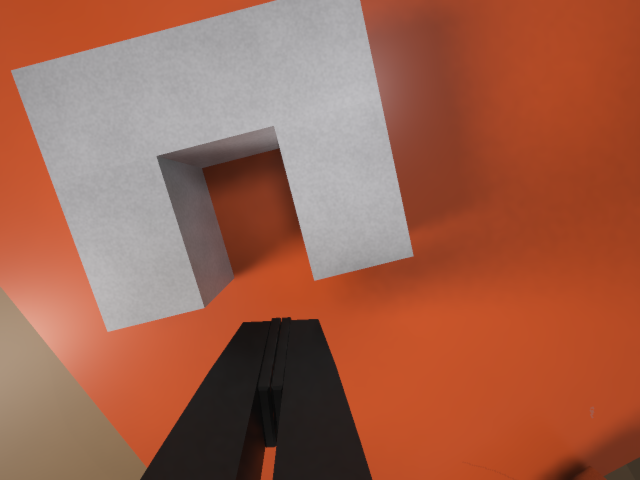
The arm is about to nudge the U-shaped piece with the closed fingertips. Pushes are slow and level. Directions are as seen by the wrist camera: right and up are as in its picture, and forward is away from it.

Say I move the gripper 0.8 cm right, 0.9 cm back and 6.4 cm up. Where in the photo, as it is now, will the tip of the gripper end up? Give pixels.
(312, 91)

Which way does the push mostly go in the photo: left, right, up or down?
up

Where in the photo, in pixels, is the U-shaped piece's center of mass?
(234, 160)

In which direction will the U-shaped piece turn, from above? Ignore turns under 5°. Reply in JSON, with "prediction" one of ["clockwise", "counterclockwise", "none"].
{"prediction": "counterclockwise"}

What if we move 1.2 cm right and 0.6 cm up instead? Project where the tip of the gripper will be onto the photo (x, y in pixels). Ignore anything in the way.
(327, 319)

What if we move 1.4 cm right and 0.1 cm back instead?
(335, 343)
